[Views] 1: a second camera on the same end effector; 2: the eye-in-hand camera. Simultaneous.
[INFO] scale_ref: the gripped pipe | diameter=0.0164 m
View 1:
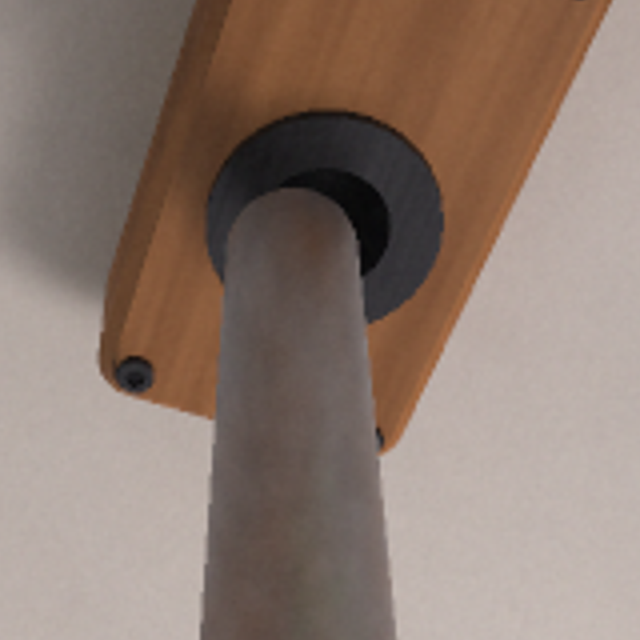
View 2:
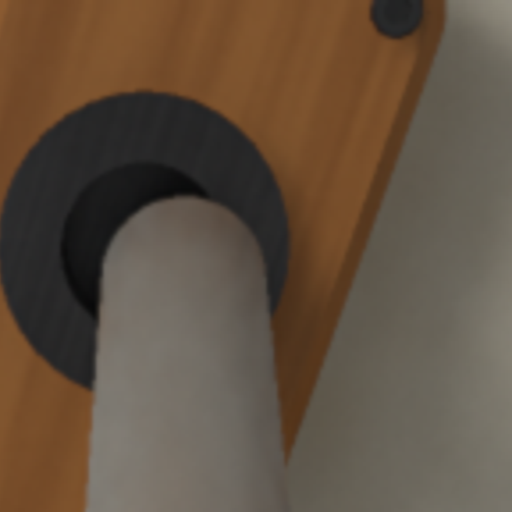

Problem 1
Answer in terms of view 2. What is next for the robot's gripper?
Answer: Swing the gripped pipe's tail end 13° toward the top of the picture, pivoting on its tip. Shift the gripped pipe 4.1 mm to the left and 2.2 mm toward the top of the picture. Then guide it straight in.
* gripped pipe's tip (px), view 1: (291, 255)
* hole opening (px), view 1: (323, 230)
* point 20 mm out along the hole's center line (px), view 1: (325, 319)
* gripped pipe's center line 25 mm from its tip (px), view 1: (293, 327)
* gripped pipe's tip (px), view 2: (183, 280)
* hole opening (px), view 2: (143, 249)
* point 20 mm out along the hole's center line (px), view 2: (142, 266)
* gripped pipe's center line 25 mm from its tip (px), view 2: (185, 368)
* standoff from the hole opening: 9.5 mm
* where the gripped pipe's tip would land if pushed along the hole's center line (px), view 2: (182, 272)
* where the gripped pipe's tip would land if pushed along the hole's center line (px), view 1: (291, 214)
